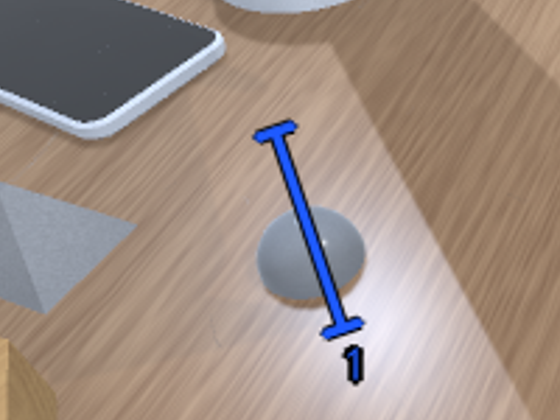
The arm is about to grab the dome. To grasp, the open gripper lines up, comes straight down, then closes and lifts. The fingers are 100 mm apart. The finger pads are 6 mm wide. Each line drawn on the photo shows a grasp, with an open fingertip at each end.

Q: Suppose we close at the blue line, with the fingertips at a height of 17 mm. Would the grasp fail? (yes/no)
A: yes
